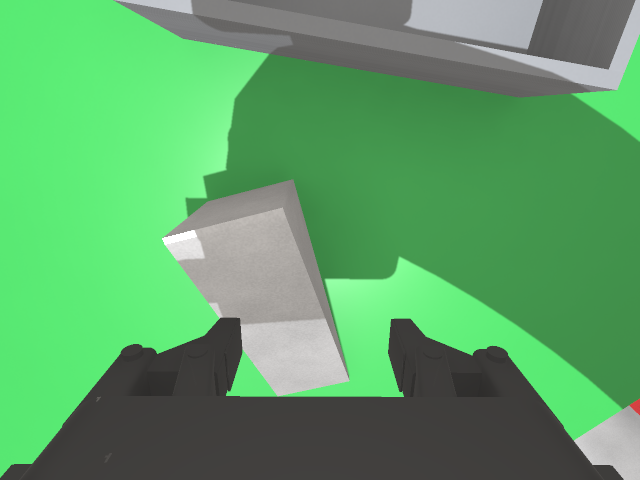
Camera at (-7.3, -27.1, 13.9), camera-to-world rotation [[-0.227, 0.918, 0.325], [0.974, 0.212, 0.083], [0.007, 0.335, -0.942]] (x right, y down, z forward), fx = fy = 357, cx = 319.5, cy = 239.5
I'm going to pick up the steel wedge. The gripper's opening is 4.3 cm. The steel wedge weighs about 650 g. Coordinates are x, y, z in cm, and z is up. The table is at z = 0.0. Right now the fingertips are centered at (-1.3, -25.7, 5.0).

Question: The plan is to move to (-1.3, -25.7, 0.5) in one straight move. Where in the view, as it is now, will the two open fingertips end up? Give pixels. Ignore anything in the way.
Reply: (263, 269) and (368, 270)

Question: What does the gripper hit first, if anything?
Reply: The steel wedge

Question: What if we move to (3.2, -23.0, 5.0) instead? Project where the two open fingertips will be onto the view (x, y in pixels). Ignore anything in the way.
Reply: (299, 462) and (426, 462)

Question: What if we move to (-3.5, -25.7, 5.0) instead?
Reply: (254, 267) and (412, 268)
